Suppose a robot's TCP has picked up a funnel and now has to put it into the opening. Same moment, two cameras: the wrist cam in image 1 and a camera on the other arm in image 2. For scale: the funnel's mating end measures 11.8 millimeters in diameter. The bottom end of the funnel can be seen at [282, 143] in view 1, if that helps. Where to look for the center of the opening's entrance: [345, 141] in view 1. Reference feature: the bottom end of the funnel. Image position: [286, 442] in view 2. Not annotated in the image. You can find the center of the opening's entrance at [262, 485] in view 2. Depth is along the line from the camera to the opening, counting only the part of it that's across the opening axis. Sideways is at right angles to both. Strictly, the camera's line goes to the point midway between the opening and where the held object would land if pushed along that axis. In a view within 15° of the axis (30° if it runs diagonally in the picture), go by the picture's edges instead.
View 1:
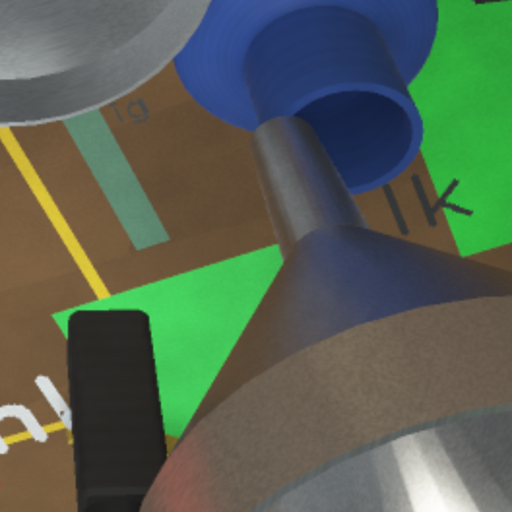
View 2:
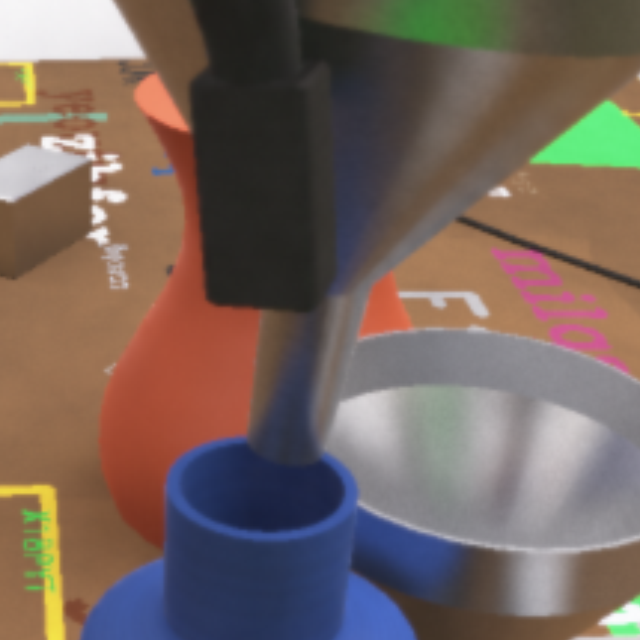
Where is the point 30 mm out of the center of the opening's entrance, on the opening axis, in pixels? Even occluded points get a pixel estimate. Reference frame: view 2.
[278, 236]
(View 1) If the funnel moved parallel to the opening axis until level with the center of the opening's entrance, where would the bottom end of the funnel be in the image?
[281, 140]
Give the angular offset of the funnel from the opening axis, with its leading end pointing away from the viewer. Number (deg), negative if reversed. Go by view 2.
+3.1
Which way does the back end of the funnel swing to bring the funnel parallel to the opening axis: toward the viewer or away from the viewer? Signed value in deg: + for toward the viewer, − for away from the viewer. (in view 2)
-3.1
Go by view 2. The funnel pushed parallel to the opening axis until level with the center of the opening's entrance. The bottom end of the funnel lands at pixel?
[286, 447]
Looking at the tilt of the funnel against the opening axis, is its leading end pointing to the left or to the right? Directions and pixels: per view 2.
left
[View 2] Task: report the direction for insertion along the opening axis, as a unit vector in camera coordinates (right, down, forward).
[-0.01, 0.78, 0.62]
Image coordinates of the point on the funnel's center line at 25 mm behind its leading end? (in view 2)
[323, 252]
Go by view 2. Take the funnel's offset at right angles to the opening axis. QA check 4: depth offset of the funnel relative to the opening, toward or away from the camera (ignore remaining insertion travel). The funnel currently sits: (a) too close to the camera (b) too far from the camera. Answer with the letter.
b
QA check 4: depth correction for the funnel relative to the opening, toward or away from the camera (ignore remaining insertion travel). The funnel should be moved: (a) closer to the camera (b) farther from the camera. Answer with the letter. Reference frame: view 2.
a
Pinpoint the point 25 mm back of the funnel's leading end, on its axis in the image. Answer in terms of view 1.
[339, 274]
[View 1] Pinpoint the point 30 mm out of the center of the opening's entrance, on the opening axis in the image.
[416, 322]
